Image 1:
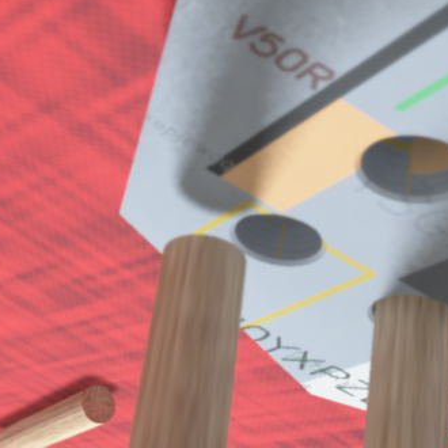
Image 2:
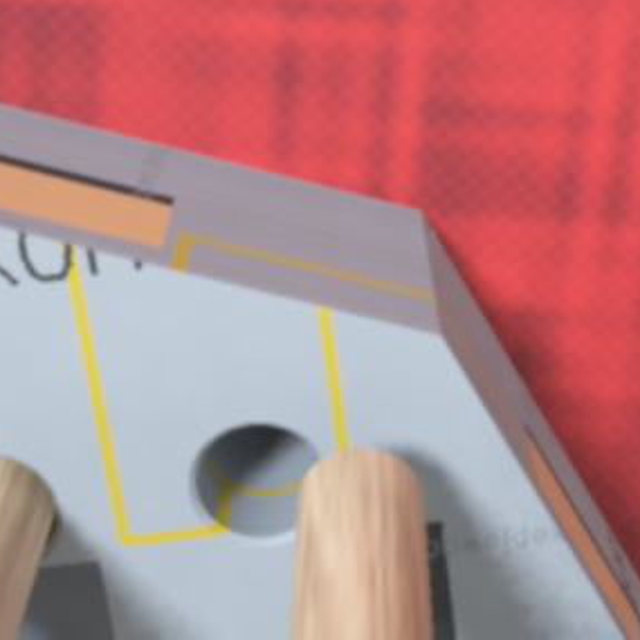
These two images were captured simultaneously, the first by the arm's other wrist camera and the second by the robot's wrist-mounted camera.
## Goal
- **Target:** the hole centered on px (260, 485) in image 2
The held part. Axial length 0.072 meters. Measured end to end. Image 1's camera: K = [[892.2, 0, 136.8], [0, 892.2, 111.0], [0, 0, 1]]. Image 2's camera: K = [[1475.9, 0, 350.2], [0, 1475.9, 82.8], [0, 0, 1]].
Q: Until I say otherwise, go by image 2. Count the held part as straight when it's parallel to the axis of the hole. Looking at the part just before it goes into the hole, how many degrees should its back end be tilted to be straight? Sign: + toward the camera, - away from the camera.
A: +5°
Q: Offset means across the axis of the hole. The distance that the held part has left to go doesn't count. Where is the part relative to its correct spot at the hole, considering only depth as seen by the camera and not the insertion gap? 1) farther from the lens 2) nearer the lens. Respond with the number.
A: 2
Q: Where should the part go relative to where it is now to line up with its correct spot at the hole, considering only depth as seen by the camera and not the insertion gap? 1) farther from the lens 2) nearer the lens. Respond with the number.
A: 1
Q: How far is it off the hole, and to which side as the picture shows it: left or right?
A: 8.4 mm to the right
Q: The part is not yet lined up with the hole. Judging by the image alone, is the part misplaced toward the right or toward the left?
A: Toward the right
